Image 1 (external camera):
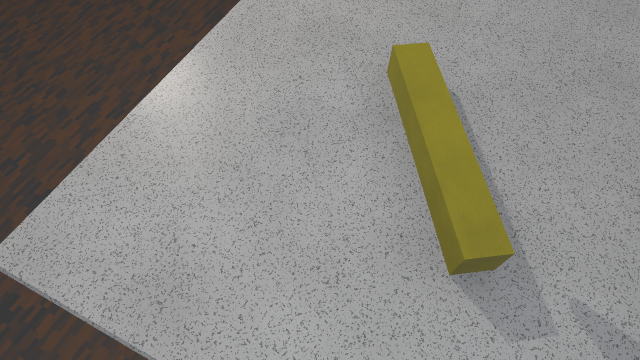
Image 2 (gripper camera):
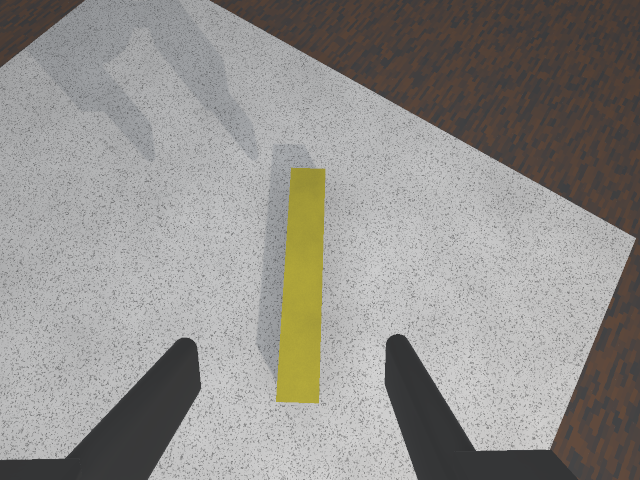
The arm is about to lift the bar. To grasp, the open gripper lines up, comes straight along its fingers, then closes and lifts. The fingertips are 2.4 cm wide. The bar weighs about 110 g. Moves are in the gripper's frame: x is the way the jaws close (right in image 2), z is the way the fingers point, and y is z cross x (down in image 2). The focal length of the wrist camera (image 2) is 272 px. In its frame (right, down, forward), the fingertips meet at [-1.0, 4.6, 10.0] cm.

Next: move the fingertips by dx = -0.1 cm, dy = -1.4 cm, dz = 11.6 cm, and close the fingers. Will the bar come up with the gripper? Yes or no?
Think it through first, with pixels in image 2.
Open fingertips: [260, 256] and [348, 255]
Their height above the table: 1.6 cm
Way in: clear.
The fingers overlap it by 1.7 cm from their tips.
Width at the pads: 2.8 cm
Once gripped, the pads press on it head-on.
Weight: about 110 g
Center of mass: [304, 274]
The pads can hold that.
Answer: Yes

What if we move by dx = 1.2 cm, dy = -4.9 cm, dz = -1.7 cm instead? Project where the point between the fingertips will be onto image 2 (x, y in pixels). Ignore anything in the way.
[325, 241]

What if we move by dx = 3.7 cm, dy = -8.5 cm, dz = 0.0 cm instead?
[401, 118]

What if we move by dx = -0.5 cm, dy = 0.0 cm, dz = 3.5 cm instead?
[287, 321]
